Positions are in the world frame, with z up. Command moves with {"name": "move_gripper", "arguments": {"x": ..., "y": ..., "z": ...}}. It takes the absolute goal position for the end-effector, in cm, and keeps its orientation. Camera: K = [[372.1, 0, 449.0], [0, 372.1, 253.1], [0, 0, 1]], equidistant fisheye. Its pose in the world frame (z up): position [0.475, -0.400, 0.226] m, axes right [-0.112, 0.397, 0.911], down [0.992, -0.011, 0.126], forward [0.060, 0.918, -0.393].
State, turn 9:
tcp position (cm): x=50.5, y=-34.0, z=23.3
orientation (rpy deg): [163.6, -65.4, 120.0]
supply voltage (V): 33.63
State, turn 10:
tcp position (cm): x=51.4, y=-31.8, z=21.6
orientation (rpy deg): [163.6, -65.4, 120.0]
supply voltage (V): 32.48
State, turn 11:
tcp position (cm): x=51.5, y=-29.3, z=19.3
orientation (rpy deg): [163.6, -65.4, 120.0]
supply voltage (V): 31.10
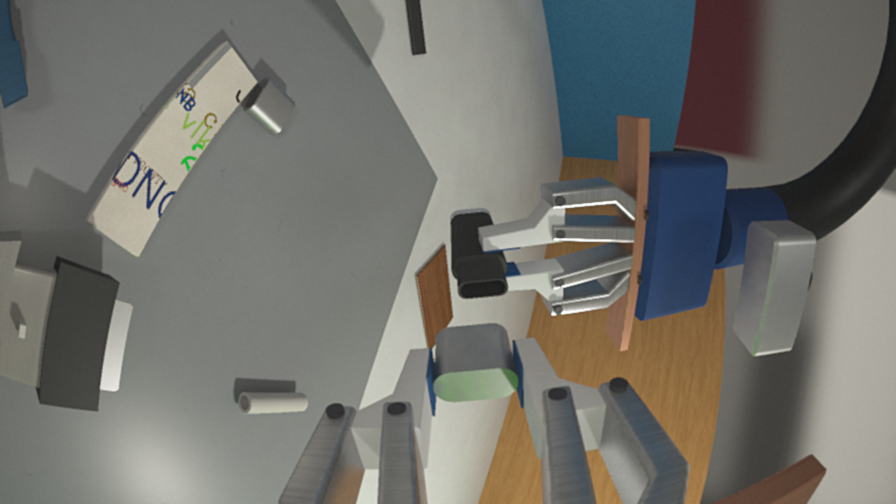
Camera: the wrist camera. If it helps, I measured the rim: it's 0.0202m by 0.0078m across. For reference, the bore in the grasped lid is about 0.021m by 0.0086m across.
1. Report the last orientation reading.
[163.6, -65.4, 120.0]
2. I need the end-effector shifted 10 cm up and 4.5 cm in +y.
{"name": "move_gripper", "arguments": {"x": 51.5, "y": -24.8, "z": 29.3}}
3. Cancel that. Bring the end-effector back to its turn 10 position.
{"name": "move_gripper", "arguments": {"x": 51.4, "y": -31.8, "z": 21.6}}
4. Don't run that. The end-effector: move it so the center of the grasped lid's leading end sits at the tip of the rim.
{"name": "move_gripper", "arguments": {"x": 50.1, "y": -27.1, "z": 18.8}}
